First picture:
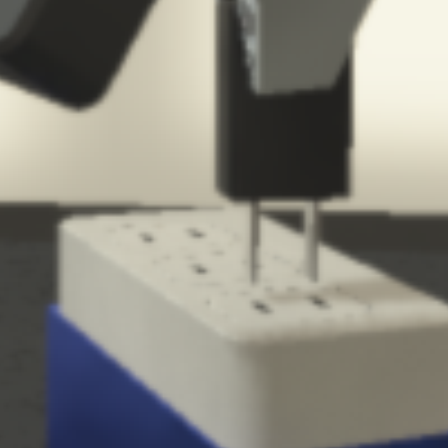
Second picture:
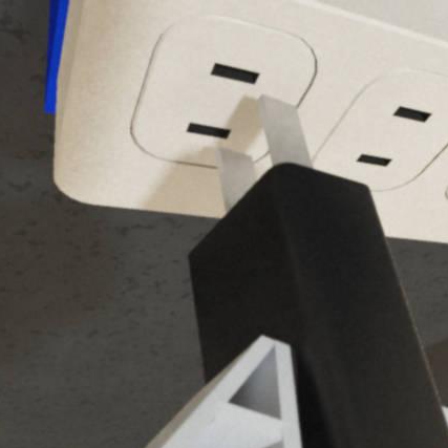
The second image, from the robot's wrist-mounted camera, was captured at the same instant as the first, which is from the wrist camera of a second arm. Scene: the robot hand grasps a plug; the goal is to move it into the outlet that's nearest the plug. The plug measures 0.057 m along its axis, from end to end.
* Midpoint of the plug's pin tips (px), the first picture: [281, 280]
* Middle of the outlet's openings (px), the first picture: [290, 304]
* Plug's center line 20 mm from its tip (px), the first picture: [282, 184]
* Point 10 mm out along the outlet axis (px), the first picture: [291, 257]
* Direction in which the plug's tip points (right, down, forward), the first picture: [-0.01, 0.98, 0.18]
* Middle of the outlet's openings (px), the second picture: [221, 103]
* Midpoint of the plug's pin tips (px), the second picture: [253, 128]
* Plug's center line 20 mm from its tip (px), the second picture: [277, 234]
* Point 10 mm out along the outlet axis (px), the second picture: [228, 152]
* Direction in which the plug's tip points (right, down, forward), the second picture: [-0.20, -0.86, 0.47]
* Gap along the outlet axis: 4 mm
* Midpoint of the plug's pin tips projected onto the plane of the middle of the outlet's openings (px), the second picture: [250, 110]
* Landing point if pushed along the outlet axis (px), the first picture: [280, 298]
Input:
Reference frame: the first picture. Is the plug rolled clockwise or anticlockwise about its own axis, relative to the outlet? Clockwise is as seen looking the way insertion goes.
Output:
Clockwise
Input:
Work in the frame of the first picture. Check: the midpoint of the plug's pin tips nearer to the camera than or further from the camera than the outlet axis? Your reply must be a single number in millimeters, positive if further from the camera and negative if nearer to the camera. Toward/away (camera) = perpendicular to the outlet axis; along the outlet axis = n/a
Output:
+5
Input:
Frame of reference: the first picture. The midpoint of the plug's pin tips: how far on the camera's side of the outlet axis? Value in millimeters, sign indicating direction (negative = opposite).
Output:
-5
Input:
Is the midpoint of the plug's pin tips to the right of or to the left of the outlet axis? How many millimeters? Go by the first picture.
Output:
Left, 2 mm
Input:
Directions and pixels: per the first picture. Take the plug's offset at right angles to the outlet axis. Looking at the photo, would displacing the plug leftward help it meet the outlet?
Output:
No
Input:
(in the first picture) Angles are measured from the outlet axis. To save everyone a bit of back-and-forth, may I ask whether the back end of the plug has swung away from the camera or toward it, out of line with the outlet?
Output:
Away
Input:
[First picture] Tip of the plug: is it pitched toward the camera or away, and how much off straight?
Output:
Toward, 1.8°
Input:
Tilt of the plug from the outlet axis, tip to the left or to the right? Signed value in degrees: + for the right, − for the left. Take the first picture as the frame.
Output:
+0.8
